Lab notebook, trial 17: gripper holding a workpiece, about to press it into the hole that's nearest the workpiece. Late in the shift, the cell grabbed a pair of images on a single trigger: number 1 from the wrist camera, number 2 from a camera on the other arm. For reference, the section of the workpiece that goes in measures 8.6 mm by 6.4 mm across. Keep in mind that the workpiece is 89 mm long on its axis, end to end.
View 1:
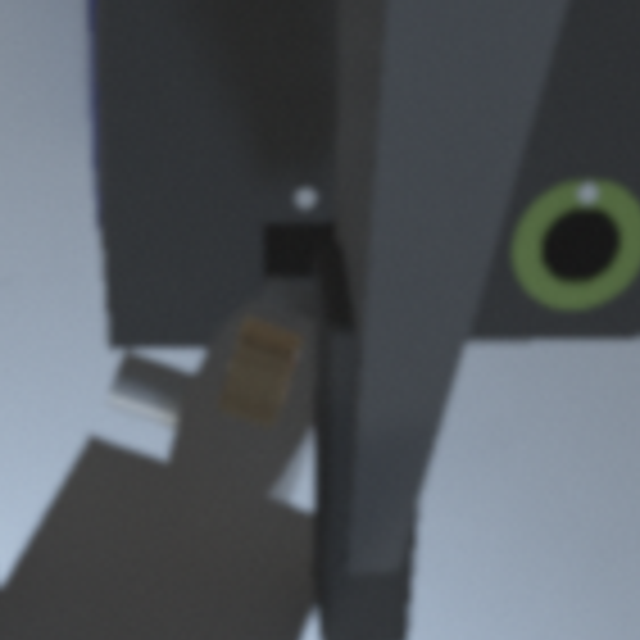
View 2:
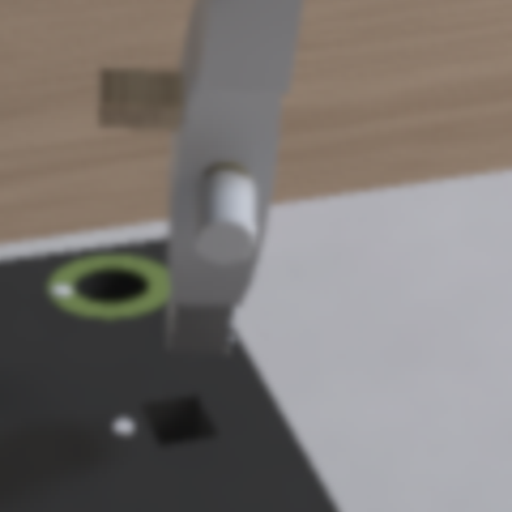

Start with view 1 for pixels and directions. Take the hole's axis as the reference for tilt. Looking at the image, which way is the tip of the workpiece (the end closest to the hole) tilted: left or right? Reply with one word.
right

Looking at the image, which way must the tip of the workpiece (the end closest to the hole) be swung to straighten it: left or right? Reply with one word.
left

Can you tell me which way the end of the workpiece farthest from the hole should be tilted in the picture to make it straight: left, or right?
Right

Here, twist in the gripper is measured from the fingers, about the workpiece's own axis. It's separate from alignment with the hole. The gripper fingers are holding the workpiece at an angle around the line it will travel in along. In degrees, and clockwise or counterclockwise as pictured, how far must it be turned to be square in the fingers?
18 degrees, counterclockwise

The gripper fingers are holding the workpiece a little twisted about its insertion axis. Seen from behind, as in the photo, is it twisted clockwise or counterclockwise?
Clockwise

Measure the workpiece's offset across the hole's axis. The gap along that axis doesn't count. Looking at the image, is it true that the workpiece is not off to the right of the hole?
Yes

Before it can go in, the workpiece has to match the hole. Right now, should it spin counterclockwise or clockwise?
counterclockwise

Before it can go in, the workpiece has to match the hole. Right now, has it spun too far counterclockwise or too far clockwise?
clockwise

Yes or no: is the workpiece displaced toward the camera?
No

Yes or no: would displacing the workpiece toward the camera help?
Yes

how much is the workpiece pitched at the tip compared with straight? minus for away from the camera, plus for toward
-5°
